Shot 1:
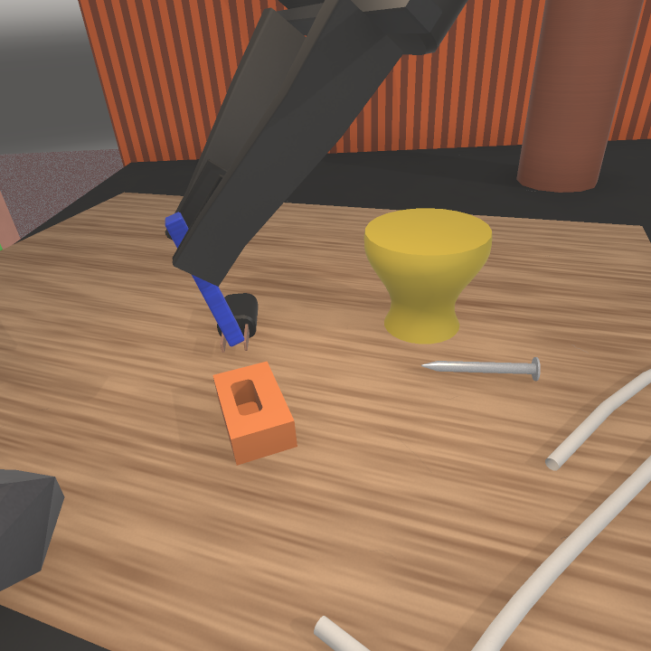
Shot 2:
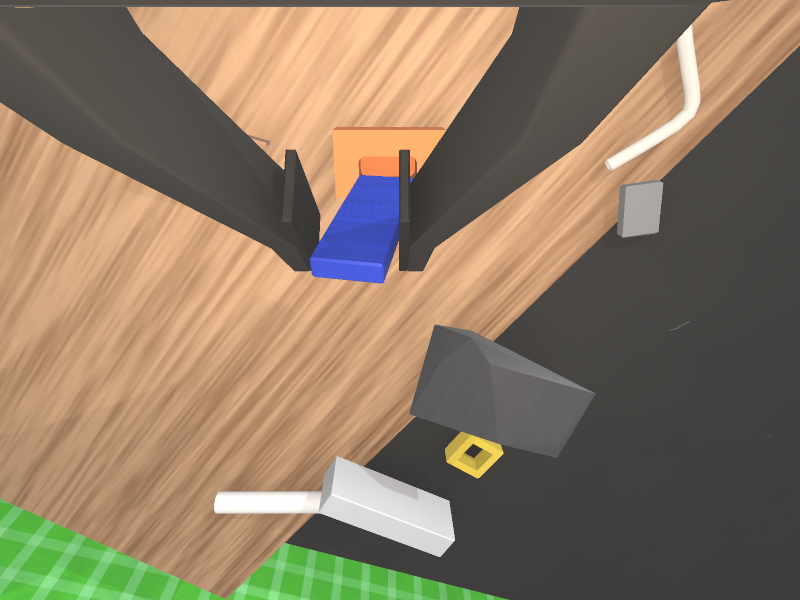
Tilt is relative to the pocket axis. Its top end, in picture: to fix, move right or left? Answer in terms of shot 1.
right
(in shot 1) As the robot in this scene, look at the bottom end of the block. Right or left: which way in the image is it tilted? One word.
right
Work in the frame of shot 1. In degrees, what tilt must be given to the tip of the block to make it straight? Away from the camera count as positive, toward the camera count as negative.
+11°
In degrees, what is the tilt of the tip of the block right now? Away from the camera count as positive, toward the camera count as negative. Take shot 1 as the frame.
-11°
